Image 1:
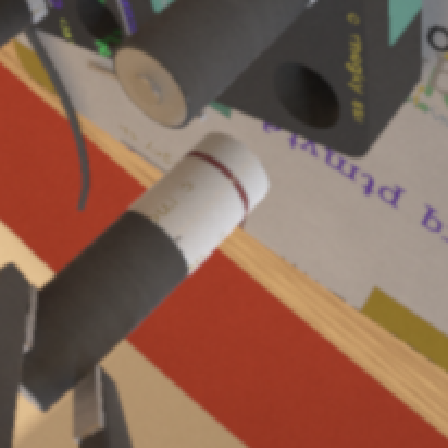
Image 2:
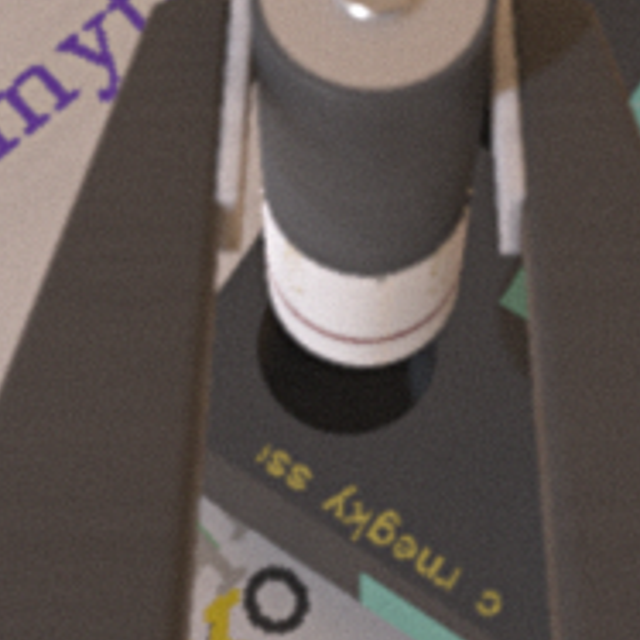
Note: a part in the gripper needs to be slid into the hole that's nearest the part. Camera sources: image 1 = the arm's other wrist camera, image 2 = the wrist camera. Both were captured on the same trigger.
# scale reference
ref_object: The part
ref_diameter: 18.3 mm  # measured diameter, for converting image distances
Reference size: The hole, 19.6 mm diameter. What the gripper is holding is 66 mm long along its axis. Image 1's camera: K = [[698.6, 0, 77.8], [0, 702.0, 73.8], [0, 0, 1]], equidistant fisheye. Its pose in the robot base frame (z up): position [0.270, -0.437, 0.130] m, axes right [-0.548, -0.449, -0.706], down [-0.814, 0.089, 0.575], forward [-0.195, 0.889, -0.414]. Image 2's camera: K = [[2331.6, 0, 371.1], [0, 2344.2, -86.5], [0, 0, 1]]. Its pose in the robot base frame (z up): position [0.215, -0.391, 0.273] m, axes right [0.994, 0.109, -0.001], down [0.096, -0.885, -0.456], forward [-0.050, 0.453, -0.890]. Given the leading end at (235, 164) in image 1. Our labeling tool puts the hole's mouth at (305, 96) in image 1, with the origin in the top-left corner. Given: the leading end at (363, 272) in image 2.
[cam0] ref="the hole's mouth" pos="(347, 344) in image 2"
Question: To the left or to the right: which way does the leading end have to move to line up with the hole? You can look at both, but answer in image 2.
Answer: left
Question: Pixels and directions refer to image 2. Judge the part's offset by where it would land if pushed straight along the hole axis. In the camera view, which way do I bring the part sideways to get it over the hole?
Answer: To the left
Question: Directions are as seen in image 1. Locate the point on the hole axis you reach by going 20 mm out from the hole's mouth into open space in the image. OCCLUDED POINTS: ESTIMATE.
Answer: (257, 149)
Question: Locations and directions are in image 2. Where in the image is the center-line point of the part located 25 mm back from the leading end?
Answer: (367, 180)
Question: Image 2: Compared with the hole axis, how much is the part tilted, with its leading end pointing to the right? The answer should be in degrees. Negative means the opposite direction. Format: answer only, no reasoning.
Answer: -1
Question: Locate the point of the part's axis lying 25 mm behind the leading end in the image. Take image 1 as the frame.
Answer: (158, 241)
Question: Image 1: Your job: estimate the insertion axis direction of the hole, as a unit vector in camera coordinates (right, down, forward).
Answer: [0.71, -0.57, 0.41]
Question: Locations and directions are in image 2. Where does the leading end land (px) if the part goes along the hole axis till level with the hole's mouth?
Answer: (364, 355)
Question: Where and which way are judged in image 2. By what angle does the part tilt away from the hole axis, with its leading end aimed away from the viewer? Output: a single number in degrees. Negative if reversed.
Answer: 0
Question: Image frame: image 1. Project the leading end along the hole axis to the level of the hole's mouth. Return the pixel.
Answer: (304, 89)
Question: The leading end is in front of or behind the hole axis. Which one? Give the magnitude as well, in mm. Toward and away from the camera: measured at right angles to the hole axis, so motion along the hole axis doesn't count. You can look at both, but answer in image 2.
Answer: 1 mm in front
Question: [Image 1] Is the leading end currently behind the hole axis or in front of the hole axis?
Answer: in front
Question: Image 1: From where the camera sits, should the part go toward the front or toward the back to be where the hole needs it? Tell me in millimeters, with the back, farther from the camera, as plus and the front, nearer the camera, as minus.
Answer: +2 mm
